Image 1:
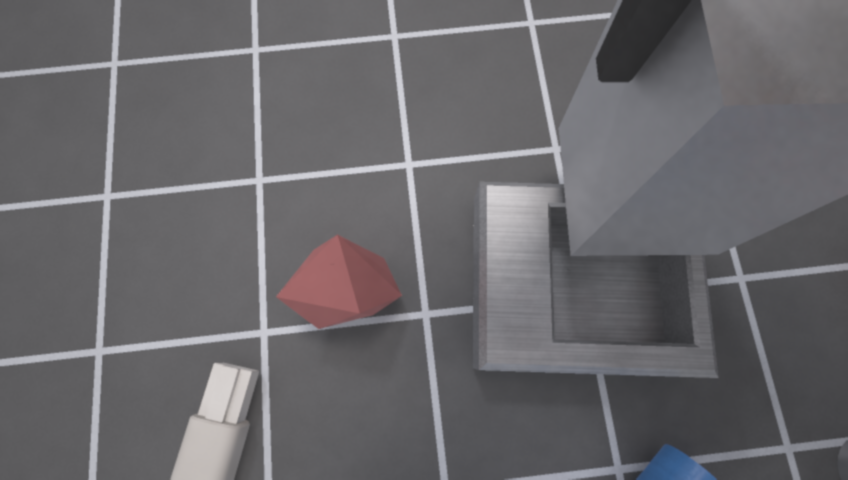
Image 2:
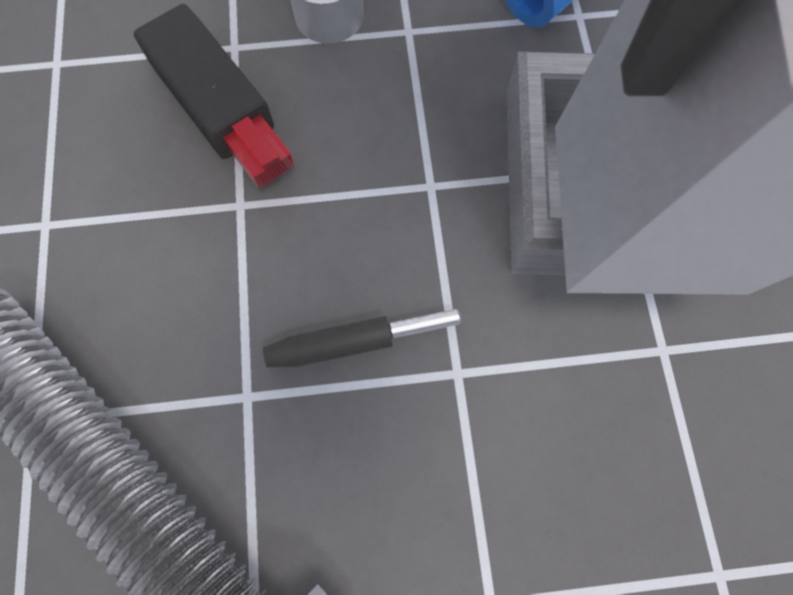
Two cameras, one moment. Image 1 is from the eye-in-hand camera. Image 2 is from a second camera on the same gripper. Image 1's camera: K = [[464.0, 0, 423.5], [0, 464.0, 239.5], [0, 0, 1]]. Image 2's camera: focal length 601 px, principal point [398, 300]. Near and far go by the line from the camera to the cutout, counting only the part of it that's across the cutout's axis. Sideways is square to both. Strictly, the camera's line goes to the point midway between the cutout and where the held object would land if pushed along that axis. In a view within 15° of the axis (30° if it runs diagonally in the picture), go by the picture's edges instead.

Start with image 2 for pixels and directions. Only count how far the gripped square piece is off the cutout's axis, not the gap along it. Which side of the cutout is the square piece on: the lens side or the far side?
the lens side
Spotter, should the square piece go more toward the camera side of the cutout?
No
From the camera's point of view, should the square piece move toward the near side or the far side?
Toward the far side.
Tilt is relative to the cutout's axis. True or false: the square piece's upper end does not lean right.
false
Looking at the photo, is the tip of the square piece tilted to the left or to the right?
To the left.
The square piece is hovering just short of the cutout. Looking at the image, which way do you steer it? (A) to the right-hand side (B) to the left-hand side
B
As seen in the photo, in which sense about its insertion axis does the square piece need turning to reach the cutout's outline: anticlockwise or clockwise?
clockwise
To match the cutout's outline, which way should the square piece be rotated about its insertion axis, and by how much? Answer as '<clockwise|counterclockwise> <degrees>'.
clockwise 2
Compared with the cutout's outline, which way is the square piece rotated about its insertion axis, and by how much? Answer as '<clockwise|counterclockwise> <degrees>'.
counterclockwise 2
